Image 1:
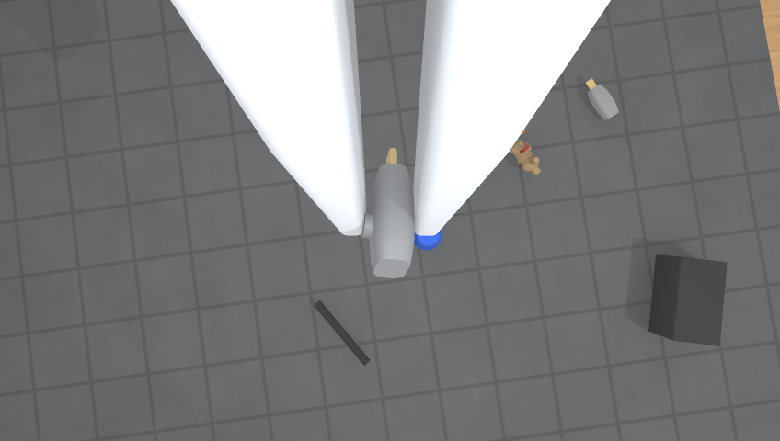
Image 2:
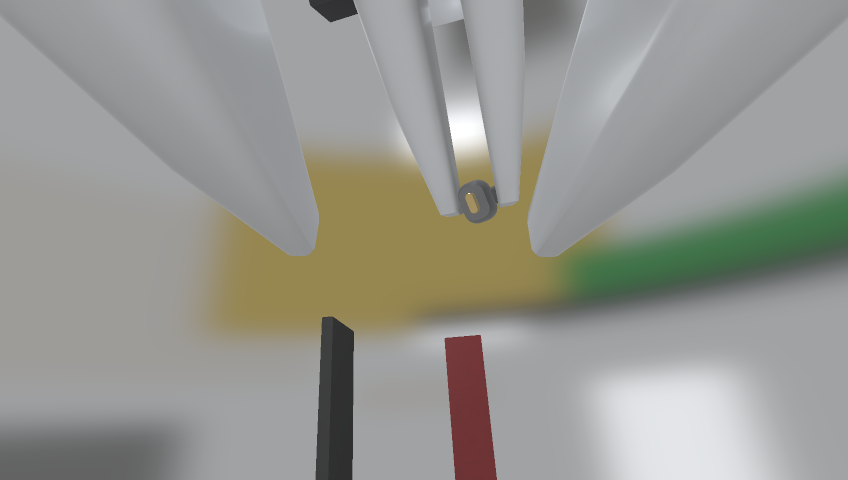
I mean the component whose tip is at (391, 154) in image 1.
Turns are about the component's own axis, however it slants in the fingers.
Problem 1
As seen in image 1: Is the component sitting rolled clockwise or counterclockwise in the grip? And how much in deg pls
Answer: 11.3° clockwise

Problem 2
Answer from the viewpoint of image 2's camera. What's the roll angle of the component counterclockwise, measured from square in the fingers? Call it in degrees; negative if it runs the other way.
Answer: 11.3

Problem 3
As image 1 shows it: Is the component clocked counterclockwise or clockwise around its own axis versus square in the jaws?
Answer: Clockwise

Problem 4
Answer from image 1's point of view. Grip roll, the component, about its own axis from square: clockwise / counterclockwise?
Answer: Clockwise
